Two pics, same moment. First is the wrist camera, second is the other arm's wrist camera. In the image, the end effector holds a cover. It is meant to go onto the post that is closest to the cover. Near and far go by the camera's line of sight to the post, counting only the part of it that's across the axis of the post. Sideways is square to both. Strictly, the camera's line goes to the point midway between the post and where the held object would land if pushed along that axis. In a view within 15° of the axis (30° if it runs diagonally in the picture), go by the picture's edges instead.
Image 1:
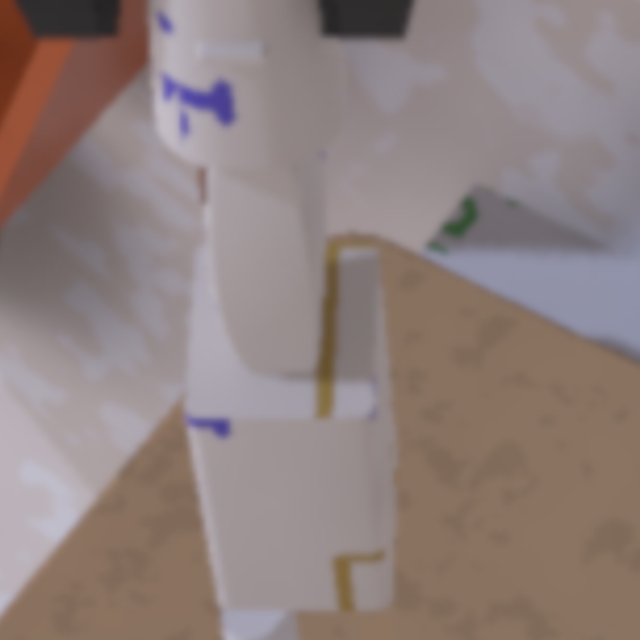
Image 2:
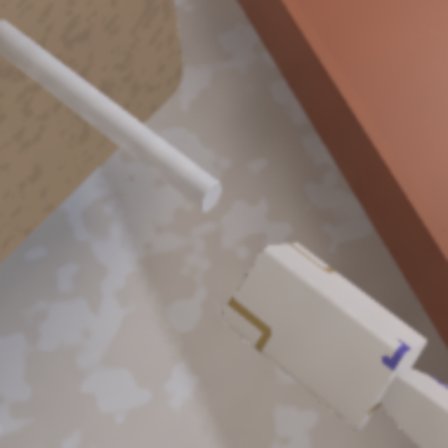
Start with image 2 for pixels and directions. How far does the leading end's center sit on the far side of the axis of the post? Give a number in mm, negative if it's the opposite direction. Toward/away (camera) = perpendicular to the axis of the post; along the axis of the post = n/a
-1

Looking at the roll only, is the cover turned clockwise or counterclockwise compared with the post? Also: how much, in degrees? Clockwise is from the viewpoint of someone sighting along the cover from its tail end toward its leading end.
Counterclockwise, 31.6 degrees

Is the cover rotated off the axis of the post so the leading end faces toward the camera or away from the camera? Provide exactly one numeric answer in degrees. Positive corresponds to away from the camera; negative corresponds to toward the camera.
0.9

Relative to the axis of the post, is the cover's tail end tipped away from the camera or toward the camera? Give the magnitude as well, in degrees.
Toward, 0.9 degrees
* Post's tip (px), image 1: [257, 607]
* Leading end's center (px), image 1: [309, 528]
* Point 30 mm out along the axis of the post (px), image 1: [217, 319]
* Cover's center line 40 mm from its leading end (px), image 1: [252, 99]
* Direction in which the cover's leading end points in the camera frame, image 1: [0.01, 0.54, 0.84]
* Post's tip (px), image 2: [211, 197]
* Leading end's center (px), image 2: [258, 278]
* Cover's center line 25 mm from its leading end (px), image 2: [427, 410]
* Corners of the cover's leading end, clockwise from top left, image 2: [263, 244], [297, 241], [254, 310], [216, 319]
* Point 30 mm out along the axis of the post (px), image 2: [403, 343]
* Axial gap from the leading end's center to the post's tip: 11 mm
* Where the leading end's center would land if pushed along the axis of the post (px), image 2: [189, 224]
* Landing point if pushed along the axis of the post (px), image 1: [320, 629]
